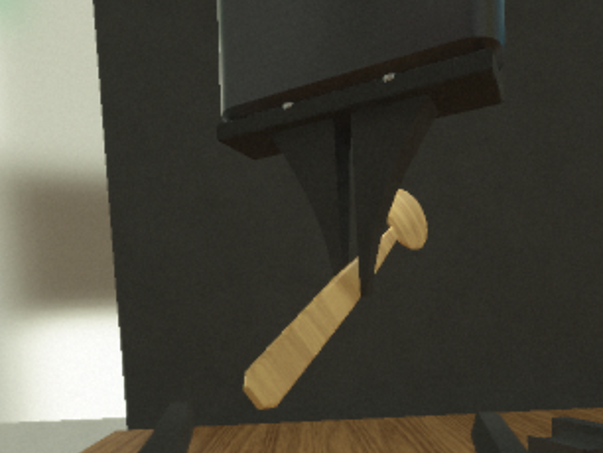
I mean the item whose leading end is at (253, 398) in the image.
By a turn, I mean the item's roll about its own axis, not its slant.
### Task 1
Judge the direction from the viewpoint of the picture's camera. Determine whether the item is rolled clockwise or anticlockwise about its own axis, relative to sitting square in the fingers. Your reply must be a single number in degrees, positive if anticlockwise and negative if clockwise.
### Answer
24
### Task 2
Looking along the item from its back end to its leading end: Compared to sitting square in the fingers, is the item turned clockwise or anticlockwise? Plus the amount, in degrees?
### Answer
Clockwise, 24°
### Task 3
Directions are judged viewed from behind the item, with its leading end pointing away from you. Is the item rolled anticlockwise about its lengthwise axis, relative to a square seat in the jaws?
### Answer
No
